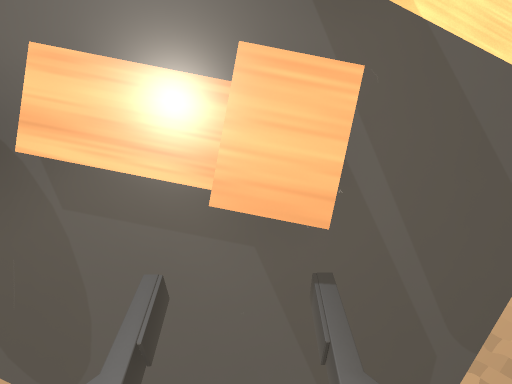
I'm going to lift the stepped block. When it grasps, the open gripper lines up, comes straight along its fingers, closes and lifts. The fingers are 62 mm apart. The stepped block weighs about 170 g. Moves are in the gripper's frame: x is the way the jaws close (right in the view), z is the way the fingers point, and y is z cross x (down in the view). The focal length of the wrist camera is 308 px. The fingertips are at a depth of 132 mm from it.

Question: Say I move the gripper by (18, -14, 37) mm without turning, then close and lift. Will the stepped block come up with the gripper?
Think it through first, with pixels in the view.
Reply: Open fingertips: (215, 208) and (339, 206)
Their height above the table: 25 mm
Way in: clear.
The fingers overlap it by 16 mm from their tips.
They meet a corner or a slope.
That's too steep for friction to hold.
Answer: No
